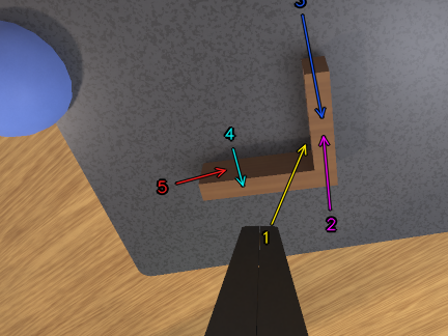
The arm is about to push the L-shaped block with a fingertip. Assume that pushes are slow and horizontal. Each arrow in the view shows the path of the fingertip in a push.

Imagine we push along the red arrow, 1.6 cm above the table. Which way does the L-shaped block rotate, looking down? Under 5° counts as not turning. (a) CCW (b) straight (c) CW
b

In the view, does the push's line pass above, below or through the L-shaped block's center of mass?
Through it

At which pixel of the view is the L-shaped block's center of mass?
(289, 150)

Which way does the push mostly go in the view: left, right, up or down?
right

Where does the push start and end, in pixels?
From (176, 183) to (225, 170)
